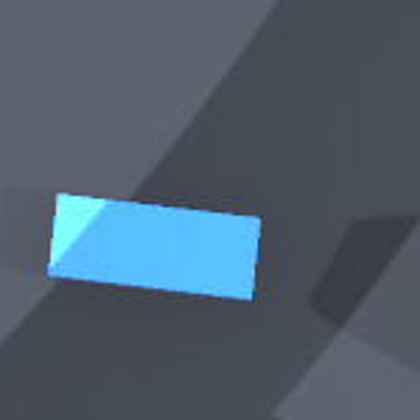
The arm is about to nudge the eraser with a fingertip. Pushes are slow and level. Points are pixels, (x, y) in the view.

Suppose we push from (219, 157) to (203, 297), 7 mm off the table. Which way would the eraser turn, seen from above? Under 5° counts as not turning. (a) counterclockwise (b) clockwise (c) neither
b
